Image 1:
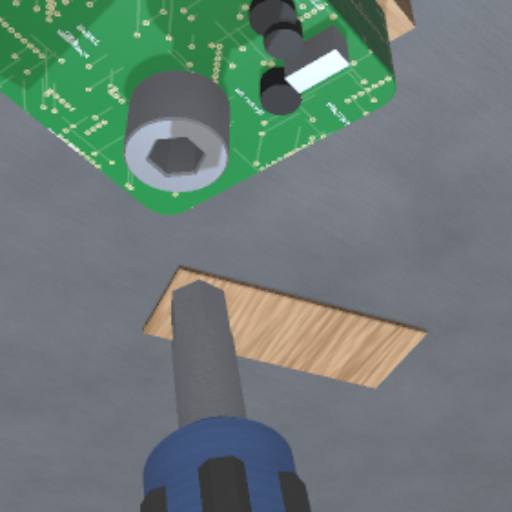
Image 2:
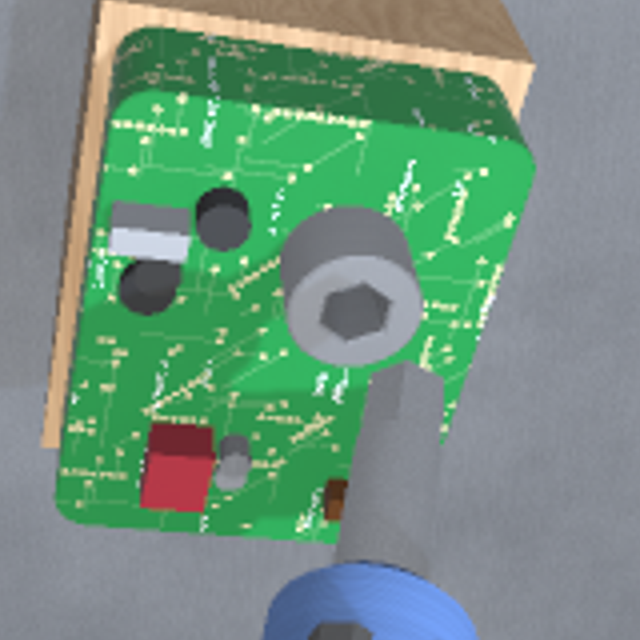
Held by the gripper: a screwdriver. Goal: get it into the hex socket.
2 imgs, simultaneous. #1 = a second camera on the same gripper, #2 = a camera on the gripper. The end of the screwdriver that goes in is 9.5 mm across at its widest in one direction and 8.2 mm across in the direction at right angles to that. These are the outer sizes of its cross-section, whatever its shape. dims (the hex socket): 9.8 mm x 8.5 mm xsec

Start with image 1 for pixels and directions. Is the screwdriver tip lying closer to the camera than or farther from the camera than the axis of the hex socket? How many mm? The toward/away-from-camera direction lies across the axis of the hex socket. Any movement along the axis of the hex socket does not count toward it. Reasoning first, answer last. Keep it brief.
Image 1: tip at [196, 300], hex socket at [176, 157]
Image 2: tip at [408, 388], hex socket at [355, 314]
Let g be the gap along the axis, d the offset away from image 1's camera, and s the offset to the right in image 1
s ≈ 5.0 mm
In image 1 it looks 22.4 mm out along the axis: 0.71 g + 0.7 d - 0.01 s = 22.4
In image 2 it looks 9.3 mm out along the axis: 0.62 g - 0.33 d - 0.71 s = 9.3
Solving: g = 24.5 mm, d = 7.2 mm
Final answer: 7.2 mm farther
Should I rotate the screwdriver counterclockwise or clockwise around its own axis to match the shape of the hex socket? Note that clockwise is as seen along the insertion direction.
clockwise
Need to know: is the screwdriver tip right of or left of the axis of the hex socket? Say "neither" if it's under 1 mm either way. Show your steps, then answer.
Tip at [196, 300], hex socket at [176, 157]
Gap along the axis ≈ 24.7 mm
Pushed straight in, it lands at [202, 186]
Its miss has a component of 28.5 px right
Scale that way ≈ 5.7 px/mm
Offset = 28.5 / 5.7 = 5.0 mm
Final answer: right
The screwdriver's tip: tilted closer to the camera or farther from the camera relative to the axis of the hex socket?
farther
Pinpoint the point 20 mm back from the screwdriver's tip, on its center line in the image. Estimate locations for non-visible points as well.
[208, 392]
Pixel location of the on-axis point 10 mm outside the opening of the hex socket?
[172, 200]
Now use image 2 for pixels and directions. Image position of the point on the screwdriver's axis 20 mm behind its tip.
[388, 522]
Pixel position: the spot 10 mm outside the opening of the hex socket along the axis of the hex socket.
[365, 362]
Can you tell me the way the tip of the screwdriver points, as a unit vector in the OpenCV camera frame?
[0.16, -0.57, 0.81]
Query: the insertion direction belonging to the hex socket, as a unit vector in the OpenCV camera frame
[-0.10, -0.54, 0.84]
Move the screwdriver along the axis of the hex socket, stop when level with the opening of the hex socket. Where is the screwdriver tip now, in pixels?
[378, 263]
